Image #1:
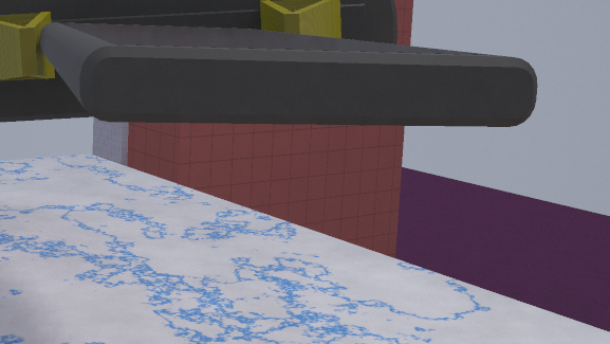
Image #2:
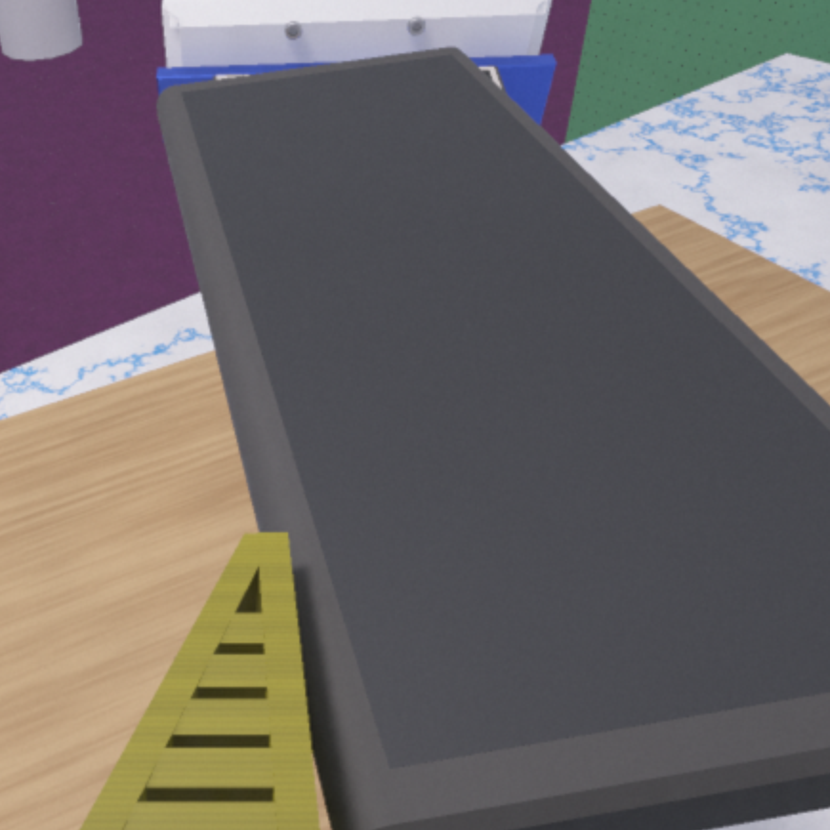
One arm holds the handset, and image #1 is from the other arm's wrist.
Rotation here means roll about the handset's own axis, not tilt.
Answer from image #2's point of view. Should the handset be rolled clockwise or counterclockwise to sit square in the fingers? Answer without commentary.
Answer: Clockwise
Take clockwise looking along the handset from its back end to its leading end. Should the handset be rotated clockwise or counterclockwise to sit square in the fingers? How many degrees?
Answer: Clockwise, 5°
